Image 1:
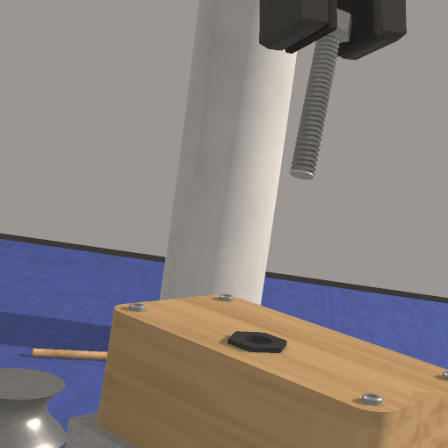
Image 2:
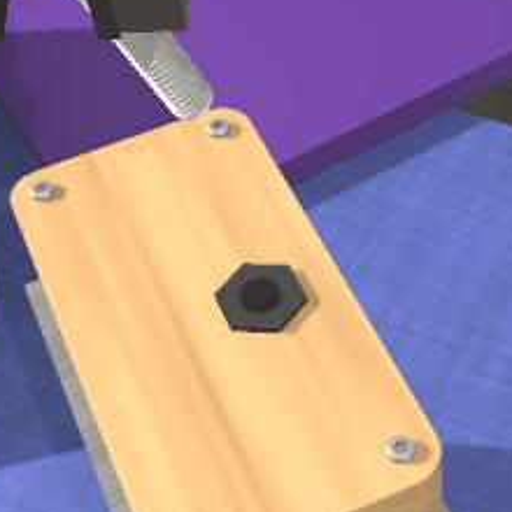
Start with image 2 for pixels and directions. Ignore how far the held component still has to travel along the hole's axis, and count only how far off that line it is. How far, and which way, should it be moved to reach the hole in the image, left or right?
3.7 mm right
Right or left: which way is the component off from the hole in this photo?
It's off to the left.
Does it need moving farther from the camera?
No.
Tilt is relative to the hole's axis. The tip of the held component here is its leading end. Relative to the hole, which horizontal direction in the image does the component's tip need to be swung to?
Left
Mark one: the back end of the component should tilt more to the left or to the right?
right
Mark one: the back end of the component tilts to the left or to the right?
left
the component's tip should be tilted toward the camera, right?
yes
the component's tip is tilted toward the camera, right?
no
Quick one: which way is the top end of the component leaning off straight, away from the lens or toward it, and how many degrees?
Toward the lens, 16°
